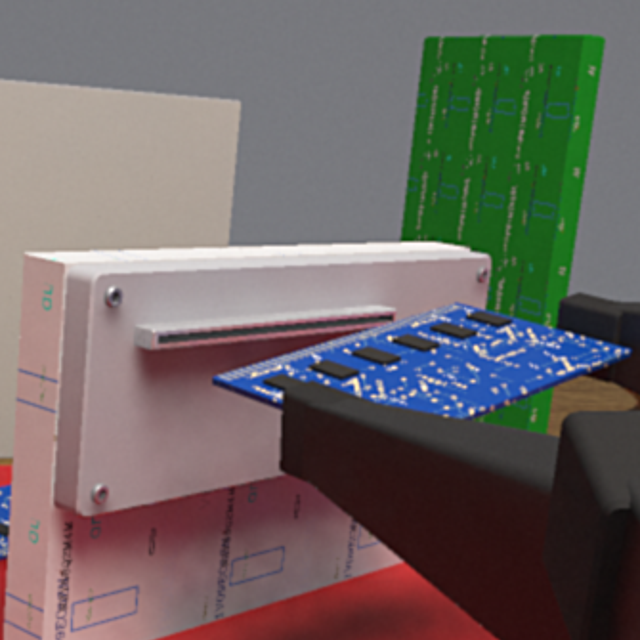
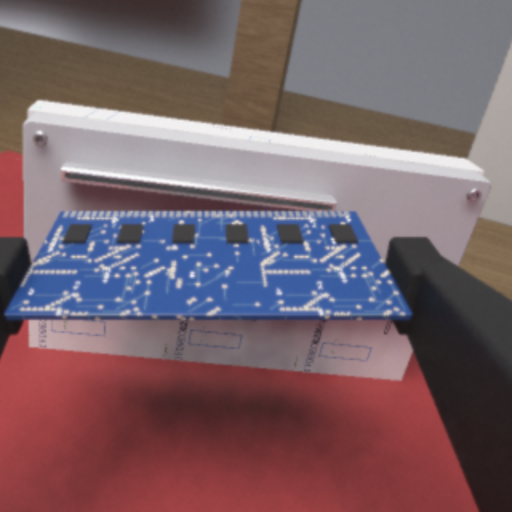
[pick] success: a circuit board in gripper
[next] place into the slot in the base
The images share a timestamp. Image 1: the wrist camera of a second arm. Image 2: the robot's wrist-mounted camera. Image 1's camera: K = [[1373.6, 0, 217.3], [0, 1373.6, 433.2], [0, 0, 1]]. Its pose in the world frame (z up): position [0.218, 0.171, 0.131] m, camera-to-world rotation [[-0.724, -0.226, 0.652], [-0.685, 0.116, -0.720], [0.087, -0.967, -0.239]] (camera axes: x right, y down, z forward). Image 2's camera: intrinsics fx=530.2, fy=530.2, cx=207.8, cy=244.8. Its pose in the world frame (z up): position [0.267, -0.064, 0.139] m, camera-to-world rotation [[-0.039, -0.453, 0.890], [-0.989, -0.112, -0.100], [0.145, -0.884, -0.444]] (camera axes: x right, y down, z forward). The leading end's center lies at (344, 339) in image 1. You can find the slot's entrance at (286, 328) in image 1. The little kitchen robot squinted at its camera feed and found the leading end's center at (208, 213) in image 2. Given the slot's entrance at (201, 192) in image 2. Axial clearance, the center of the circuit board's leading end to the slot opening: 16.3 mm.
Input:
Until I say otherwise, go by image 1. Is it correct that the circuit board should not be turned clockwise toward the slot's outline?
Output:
No
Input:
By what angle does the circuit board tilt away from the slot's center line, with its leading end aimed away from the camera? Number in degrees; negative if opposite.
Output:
1.1
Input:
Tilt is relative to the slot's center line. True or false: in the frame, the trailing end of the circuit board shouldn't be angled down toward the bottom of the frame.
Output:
True
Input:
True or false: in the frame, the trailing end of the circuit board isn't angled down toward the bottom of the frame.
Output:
False
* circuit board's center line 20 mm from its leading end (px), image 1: (413, 361)
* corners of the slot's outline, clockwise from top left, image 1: (163, 335), (390, 314), (389, 322), (163, 343)
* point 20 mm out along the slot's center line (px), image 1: (353, 343)
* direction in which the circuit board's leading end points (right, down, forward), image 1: [-0.70, -0.28, 0.66]
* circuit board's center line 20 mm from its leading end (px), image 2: (208, 248)
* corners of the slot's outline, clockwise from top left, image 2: (70, 173), (327, 205), (326, 210), (70, 179)
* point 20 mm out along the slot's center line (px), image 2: (203, 218)
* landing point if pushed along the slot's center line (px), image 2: (206, 192)
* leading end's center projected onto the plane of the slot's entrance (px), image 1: (290, 327)
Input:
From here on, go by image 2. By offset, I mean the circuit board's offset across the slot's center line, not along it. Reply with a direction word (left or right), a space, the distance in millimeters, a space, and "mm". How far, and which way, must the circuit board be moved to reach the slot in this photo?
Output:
left 1.4 mm
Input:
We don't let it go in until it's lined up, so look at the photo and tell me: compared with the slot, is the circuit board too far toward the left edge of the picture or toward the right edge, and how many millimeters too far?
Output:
Toward the right edge, 1.4 mm
